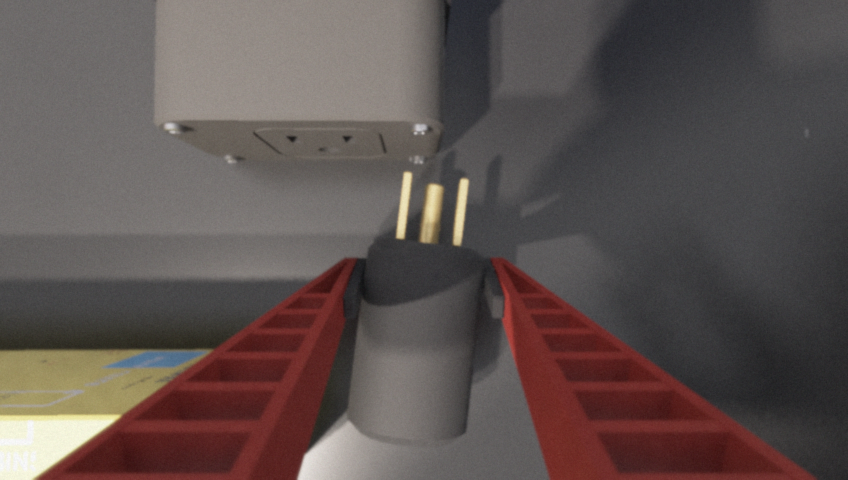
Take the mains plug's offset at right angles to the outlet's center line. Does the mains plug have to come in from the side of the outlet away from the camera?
No
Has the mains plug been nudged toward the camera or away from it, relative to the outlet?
Toward it
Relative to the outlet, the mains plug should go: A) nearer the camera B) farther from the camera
B
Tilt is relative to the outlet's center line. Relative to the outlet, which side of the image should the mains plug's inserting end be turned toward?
Left
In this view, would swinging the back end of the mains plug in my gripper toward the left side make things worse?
Yes
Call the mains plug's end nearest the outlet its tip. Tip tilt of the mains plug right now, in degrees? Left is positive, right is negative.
-7°
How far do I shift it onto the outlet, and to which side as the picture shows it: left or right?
26.2 mm to the left
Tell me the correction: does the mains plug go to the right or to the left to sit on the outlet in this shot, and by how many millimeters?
To the left, 26.2 millimeters
